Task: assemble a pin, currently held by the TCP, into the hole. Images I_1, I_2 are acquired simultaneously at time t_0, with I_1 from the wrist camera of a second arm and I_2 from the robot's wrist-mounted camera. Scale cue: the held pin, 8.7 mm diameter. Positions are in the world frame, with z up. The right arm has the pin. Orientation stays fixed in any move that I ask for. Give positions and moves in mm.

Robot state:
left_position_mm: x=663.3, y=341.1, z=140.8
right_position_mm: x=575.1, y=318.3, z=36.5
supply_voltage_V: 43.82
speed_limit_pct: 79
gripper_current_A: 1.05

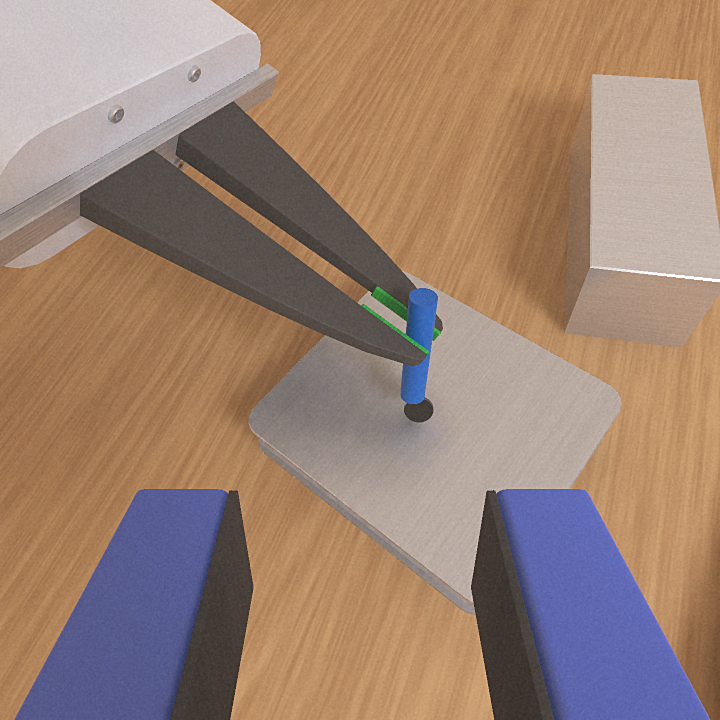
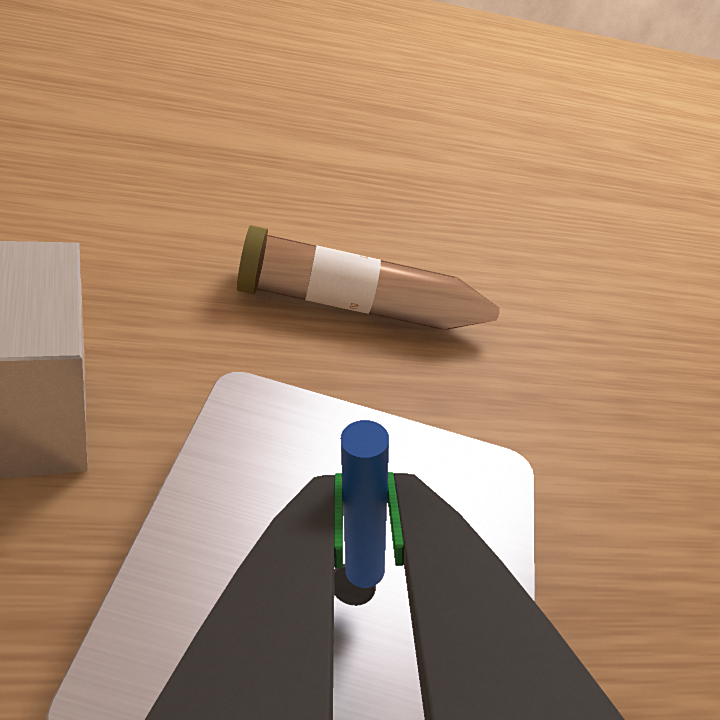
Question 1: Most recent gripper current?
1.05 A
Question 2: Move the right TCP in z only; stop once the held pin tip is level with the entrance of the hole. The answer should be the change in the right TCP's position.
x=0.0, y=0.0, z=-9.9
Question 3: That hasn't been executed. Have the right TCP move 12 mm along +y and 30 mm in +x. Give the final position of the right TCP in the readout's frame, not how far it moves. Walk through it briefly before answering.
Now at x=575.1, y=318.3, z=36.5
Move by x=30.0, y=12.0, z=0.0
x: 575.1 + 30.0 = 605.1
y: 318.3 + 12.0 = 330.3
z: 36.5 + 0.0 = 36.5
Final answer: x=605.1, y=330.3, z=36.5
